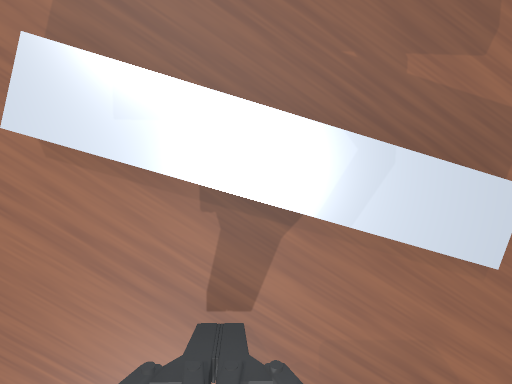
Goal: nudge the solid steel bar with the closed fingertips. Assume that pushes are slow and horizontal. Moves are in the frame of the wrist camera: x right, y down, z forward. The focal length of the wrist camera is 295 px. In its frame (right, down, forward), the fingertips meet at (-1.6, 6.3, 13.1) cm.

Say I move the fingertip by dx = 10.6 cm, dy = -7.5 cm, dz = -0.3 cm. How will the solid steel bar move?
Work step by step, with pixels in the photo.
The push goes from (220, 333) to (463, 162).
In the photo, it goes mostly right.
The center of mass is at (273, 158).
The push's line passes below the center of mass.
Pushing right, below the center of mass, turns it counterclockwise.
Answer: It slides, and turns counterclockwise by about 20° (seen from above).
